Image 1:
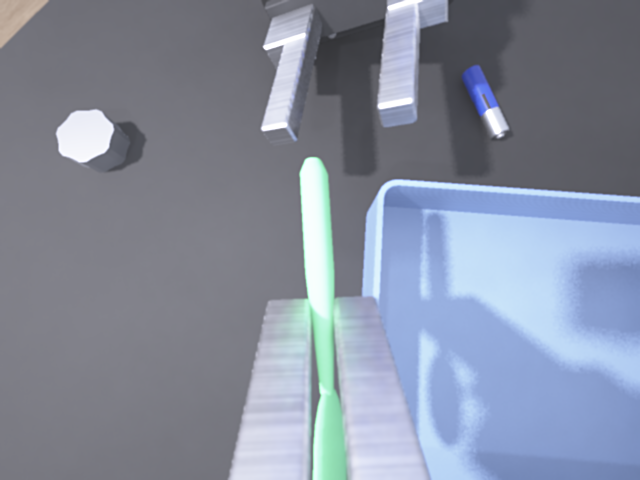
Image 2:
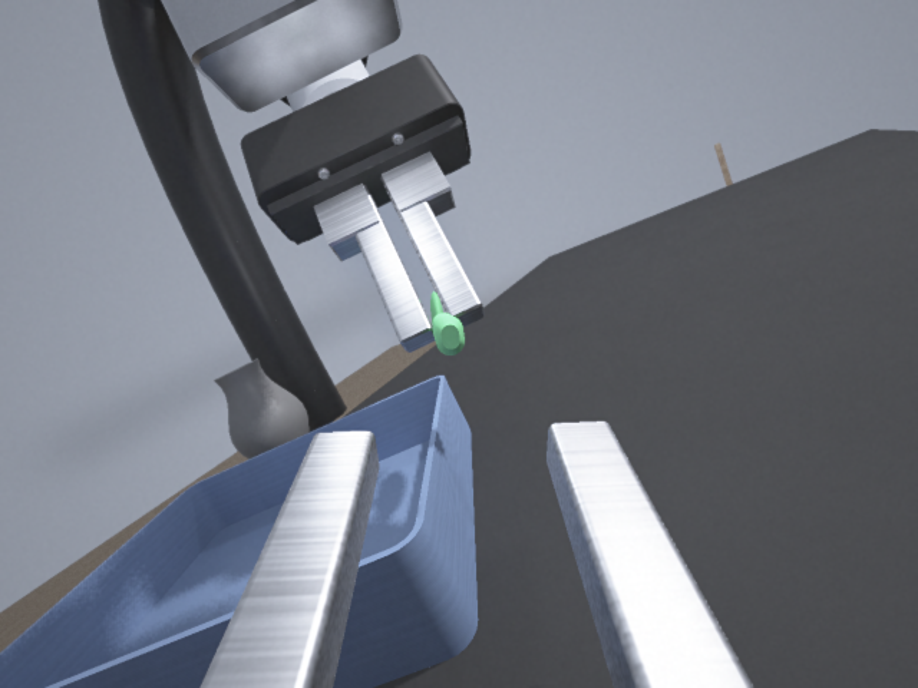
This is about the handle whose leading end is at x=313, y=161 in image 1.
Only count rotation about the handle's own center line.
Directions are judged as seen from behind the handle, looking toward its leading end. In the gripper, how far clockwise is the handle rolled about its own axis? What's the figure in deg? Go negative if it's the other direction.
-17
